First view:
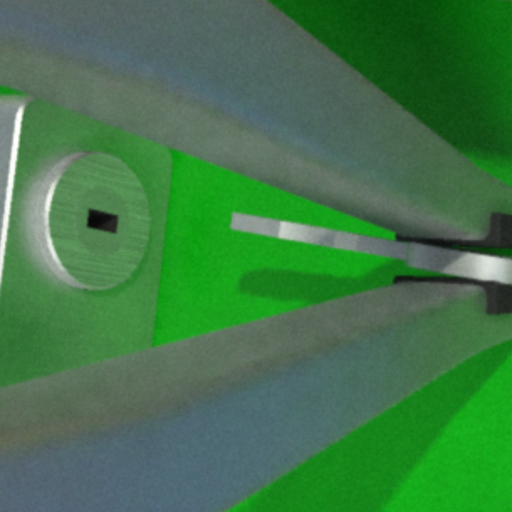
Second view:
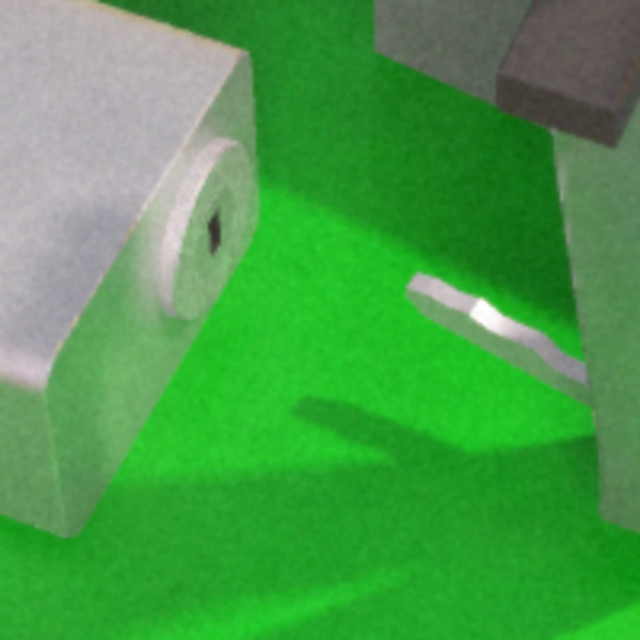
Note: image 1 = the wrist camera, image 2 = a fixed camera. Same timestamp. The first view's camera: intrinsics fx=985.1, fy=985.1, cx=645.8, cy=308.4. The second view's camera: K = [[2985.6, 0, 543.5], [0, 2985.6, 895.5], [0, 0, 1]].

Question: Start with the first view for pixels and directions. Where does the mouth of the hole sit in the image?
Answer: [102, 221]

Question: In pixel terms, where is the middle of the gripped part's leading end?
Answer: [234, 220]

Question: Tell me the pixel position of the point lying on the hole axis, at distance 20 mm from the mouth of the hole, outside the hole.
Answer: [203, 225]

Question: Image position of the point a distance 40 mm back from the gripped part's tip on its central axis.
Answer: [467, 262]

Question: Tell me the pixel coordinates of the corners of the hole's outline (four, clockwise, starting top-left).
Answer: [88, 208], [118, 215], [116, 233], [86, 227]

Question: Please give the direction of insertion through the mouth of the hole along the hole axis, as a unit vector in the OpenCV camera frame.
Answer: [-0.97, -0.06, 0.22]

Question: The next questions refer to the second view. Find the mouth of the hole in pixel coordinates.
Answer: [214, 233]

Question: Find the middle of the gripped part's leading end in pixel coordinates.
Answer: [411, 284]

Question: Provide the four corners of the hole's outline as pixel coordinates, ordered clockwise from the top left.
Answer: [218, 205], [221, 242], [210, 259], [207, 223]

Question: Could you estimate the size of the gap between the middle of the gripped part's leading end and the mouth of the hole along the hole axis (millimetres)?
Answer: 27.4 mm

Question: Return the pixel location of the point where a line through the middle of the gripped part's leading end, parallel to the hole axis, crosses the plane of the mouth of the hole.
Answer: [216, 217]

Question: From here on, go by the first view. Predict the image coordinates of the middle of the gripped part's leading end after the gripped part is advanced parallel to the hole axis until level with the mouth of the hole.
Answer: [94, 214]

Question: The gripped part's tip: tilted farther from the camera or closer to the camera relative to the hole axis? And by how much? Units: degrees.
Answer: Closer, 7°

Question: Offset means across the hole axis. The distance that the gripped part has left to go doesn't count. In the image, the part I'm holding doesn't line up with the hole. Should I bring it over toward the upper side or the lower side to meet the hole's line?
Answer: lower

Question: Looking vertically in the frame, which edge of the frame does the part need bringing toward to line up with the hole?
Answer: The bottom edge

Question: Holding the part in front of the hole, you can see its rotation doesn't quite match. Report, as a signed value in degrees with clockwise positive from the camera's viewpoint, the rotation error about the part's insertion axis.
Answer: -6 degrees

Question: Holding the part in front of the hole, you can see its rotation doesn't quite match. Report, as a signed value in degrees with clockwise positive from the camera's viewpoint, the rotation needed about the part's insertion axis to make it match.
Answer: +6 degrees

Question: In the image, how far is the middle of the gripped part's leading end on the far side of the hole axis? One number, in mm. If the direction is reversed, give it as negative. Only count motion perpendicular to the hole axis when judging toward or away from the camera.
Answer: -1.9

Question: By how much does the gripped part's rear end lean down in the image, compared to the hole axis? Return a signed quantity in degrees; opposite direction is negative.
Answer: +7

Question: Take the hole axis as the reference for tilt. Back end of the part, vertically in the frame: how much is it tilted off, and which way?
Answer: 7°, down
